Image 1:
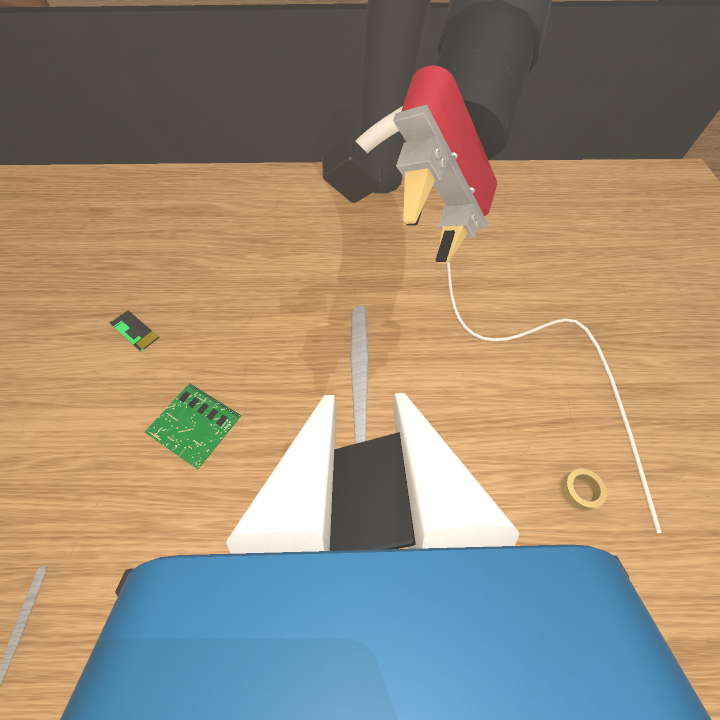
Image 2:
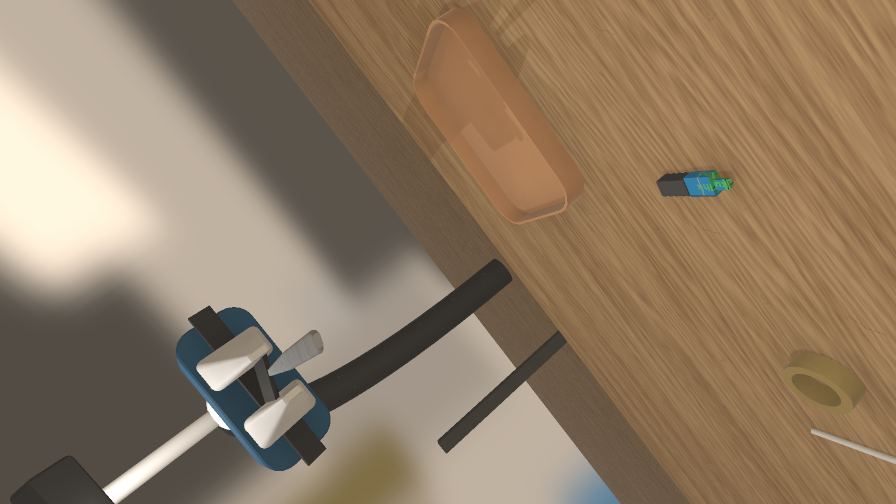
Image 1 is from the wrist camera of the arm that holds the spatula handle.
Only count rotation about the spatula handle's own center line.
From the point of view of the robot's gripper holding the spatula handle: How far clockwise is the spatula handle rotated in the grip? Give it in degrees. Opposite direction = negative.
-20
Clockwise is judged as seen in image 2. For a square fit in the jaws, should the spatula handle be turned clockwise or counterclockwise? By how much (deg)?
20° counterclockwise
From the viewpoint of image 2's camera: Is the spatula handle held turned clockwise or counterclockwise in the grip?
Clockwise
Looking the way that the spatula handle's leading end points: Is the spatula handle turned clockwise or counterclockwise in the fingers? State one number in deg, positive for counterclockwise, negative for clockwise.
20
